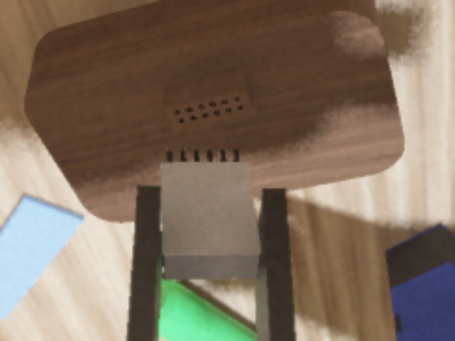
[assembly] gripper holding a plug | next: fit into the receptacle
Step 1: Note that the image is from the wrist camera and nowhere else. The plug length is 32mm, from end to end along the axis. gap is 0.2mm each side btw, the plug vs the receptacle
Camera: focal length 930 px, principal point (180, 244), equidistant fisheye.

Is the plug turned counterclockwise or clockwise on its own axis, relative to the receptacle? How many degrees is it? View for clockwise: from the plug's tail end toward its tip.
Clockwise, 19°
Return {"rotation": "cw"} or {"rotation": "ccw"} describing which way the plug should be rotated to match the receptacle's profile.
{"rotation": "ccw"}
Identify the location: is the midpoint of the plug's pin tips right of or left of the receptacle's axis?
Left
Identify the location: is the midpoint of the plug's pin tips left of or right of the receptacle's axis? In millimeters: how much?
Left, 1.2 mm
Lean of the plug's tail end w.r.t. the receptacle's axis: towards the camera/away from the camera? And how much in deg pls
Towards, 11°
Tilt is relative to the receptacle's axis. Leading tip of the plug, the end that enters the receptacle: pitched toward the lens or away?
Away
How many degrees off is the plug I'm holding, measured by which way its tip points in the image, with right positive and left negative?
-3°
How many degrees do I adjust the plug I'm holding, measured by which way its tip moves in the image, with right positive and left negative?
3°
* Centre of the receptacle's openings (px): (209, 110)
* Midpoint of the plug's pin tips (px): (202, 156)
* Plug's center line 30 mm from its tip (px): (211, 261)
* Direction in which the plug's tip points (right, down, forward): [-0.03, -0.65, 0.76]
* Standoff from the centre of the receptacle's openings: 13.8 mm
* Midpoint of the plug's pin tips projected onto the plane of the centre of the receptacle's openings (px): (203, 107)
